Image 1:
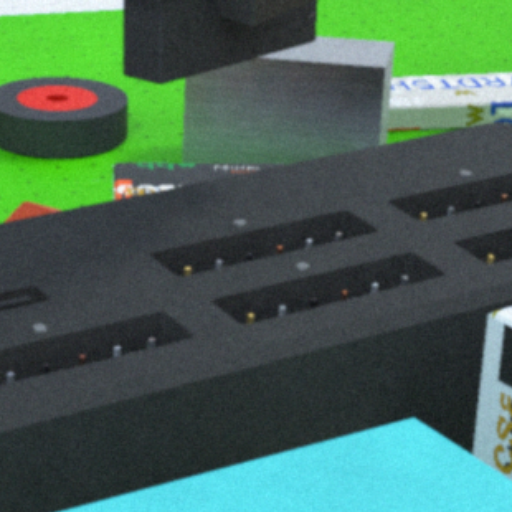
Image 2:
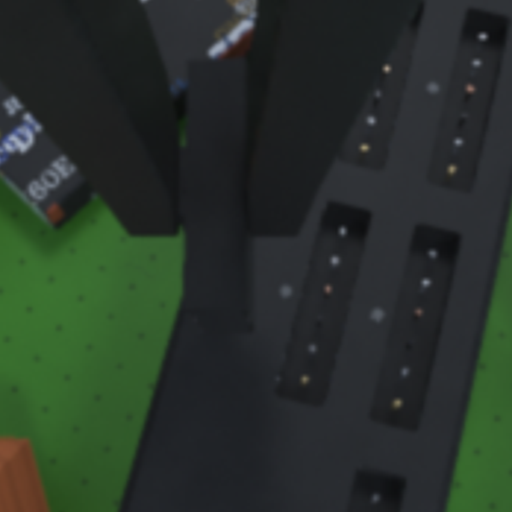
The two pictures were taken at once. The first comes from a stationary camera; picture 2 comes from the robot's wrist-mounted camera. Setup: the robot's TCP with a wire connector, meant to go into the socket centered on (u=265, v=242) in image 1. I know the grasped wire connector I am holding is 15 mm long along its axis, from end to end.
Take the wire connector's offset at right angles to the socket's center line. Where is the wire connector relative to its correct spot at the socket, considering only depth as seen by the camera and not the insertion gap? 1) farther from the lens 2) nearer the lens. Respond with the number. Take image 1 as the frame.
1
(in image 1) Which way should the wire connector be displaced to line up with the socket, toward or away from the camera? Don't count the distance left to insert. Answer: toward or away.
toward
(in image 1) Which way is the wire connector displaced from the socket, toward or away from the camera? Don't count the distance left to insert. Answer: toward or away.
away
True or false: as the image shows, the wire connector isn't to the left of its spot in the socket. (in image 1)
False
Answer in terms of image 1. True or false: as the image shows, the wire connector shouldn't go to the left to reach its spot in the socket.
True
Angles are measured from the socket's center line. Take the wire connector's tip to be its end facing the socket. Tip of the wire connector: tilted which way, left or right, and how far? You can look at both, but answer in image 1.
4° to the right
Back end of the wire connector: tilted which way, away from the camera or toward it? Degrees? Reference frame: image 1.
Away from the camera, 6°
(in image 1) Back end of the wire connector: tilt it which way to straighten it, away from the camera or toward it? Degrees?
Toward the camera, 6°
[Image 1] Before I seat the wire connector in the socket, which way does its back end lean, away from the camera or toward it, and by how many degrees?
Away from the camera, by 6 degrees.
